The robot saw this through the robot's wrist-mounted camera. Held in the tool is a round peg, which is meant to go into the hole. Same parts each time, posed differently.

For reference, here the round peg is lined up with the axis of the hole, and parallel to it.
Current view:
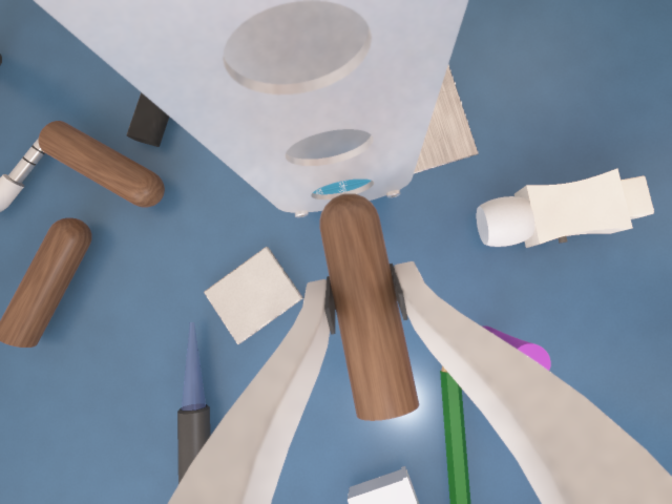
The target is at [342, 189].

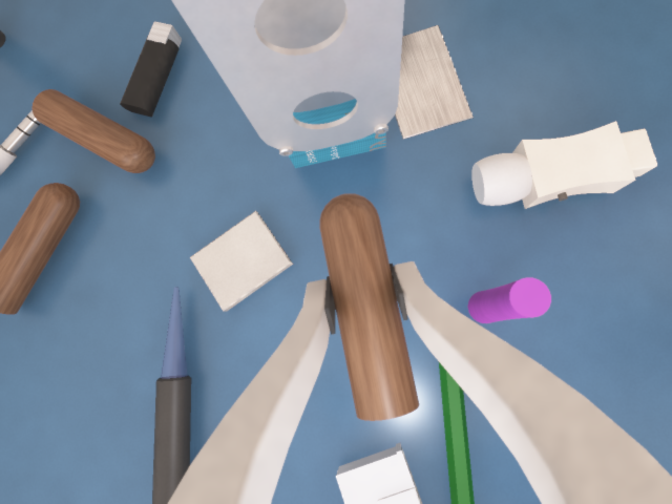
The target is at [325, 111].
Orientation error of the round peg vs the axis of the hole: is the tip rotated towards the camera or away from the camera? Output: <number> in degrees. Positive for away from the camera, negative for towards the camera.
-5
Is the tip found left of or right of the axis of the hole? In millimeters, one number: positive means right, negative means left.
0

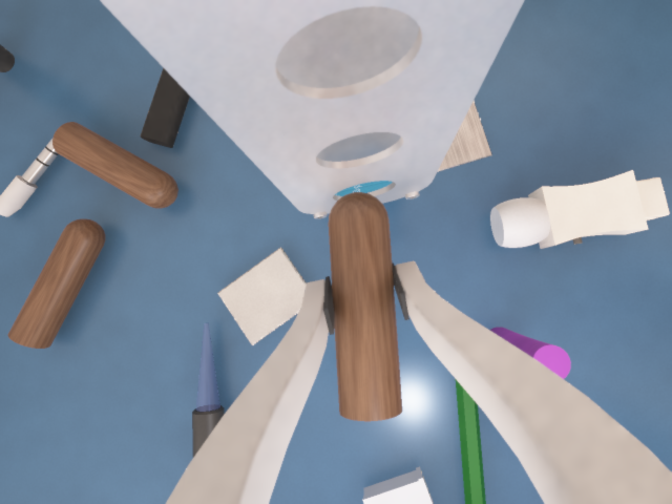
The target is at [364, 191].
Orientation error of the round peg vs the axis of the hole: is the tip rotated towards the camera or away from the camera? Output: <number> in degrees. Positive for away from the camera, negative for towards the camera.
-1
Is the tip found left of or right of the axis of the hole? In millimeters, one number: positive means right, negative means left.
-2

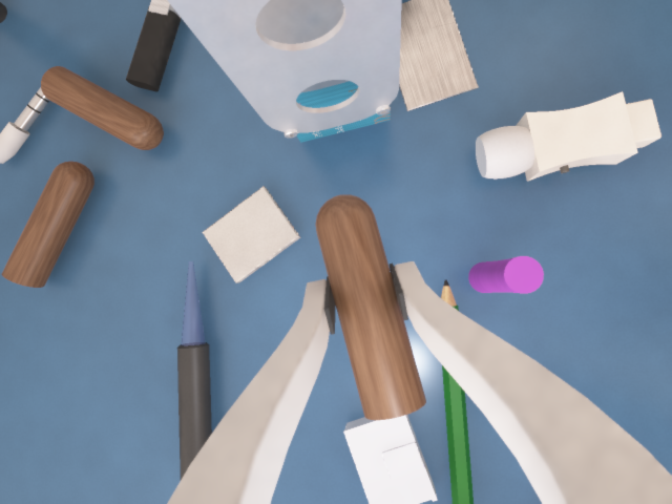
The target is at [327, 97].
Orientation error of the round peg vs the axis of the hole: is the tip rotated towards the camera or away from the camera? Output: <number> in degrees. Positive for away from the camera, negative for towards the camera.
0
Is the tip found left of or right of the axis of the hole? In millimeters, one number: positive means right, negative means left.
-3

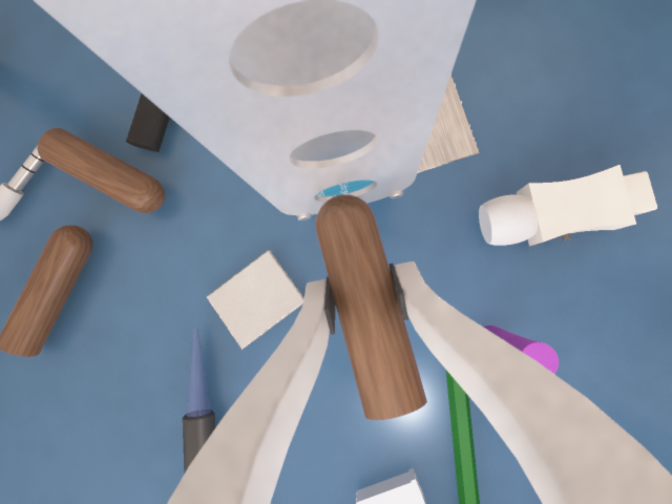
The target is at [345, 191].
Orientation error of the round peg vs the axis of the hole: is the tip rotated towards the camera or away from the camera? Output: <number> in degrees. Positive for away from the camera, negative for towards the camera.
0
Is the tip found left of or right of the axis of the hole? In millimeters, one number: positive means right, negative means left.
-3

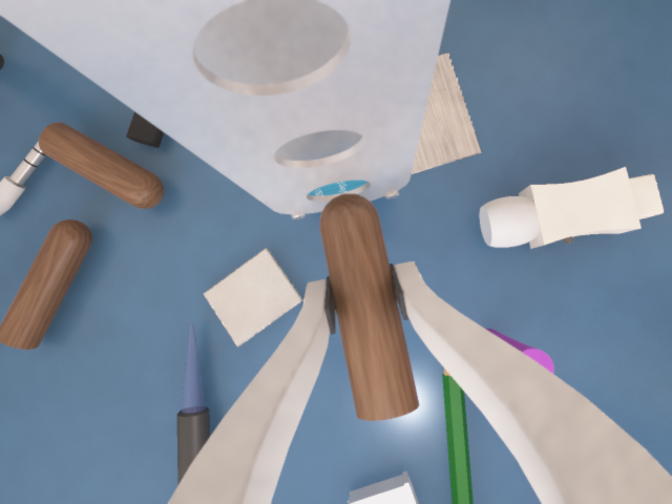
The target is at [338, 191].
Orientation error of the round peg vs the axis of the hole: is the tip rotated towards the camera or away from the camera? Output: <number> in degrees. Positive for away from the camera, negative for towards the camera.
0
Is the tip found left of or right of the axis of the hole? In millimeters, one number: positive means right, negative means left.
1

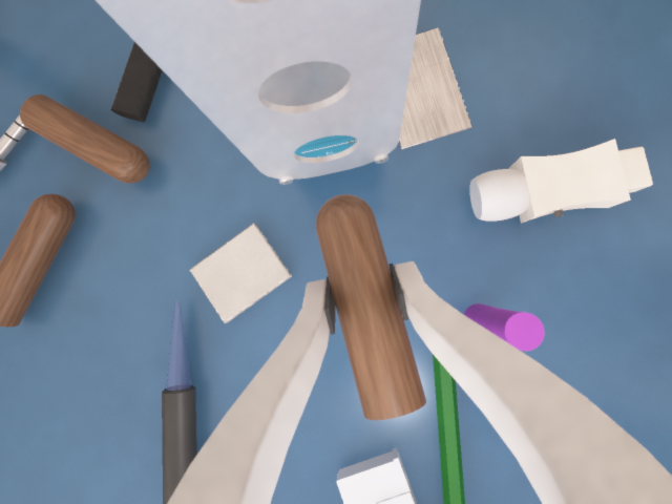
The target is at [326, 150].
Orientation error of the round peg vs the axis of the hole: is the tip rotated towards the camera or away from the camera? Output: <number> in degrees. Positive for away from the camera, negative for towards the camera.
1
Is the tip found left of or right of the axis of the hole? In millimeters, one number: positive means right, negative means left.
1

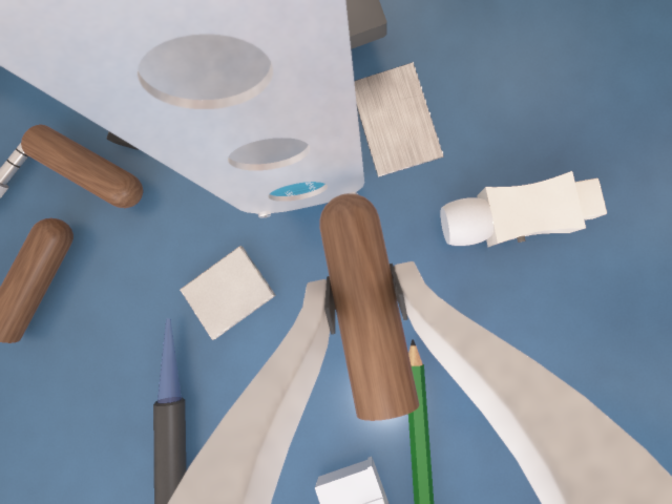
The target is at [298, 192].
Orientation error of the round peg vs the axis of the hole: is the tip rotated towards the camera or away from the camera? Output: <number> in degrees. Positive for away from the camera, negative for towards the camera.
0
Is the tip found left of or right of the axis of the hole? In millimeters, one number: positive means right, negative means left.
14
